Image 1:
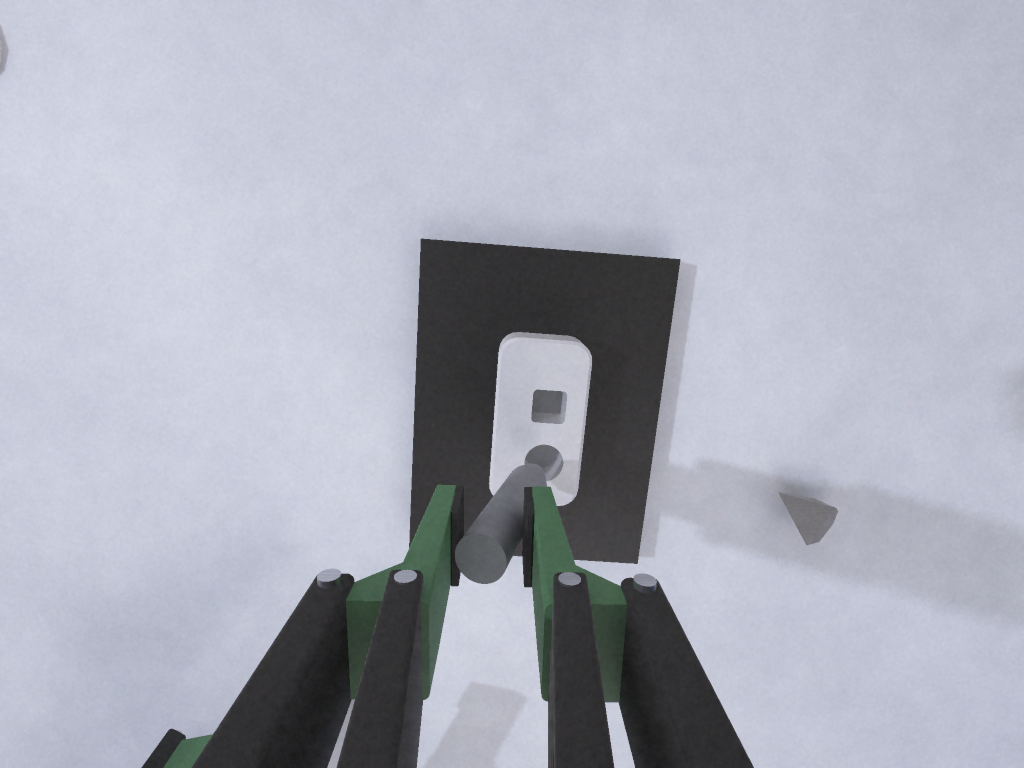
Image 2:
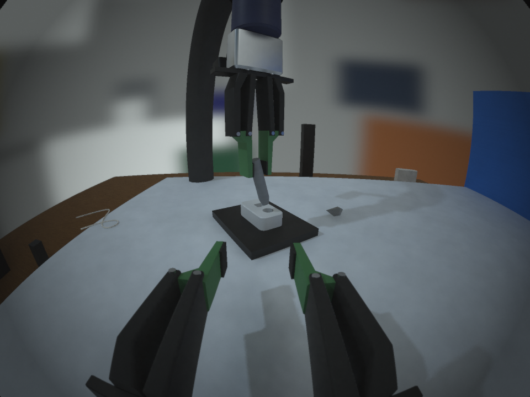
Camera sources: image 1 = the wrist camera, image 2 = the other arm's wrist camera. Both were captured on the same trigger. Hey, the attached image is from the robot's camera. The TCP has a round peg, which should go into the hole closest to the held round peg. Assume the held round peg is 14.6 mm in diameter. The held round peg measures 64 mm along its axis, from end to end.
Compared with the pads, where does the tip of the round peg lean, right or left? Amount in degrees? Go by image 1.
right, 15°
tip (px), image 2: (265,203)

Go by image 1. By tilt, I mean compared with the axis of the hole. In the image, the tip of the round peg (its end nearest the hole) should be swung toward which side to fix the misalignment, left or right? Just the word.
left

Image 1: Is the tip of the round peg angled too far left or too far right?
Too far right

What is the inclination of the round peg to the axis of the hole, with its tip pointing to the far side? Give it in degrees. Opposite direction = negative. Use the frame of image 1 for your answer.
+4

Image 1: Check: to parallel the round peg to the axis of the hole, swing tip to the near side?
yes
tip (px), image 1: (532,475)
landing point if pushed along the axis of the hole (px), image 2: (265,211)
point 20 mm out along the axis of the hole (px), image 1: (547,482)
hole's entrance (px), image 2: (268,210)
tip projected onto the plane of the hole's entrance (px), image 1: (531,464)
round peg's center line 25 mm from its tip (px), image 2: (261,187)
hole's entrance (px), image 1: (543,463)
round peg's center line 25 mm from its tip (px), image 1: (516,501)
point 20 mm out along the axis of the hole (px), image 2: (268,196)

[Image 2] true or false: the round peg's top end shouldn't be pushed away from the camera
false

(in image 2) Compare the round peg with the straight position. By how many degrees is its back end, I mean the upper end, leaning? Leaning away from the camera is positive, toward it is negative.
-8°

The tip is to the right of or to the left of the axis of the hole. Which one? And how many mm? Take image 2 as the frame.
left, 3.7 mm

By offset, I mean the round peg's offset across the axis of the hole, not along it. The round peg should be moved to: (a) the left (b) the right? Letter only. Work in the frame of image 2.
b
